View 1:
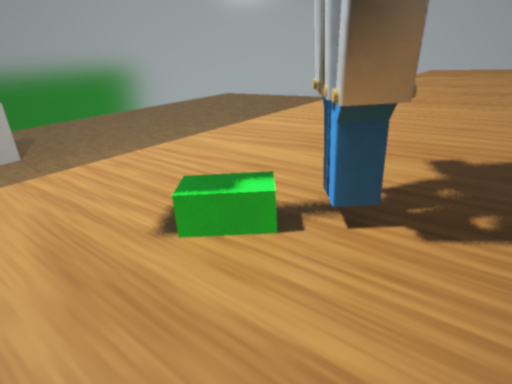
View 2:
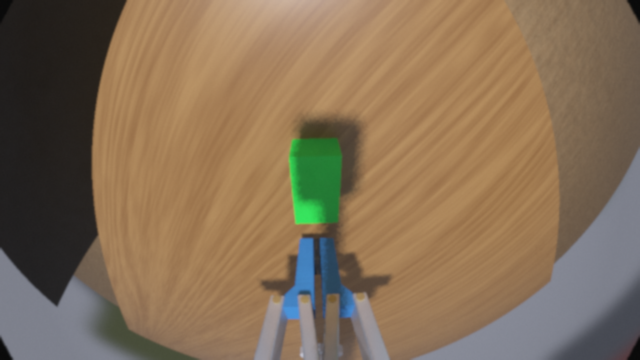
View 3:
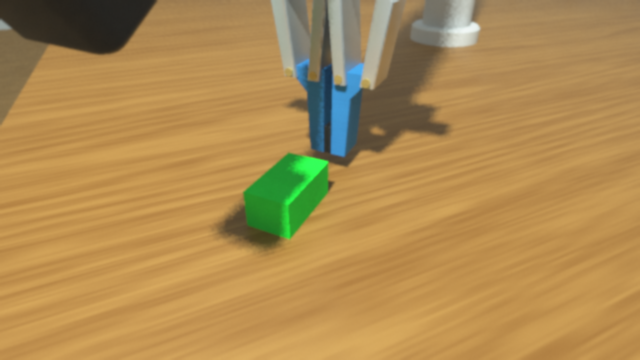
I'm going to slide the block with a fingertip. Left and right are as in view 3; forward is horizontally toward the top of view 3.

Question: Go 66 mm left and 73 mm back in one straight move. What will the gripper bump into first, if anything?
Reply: The block
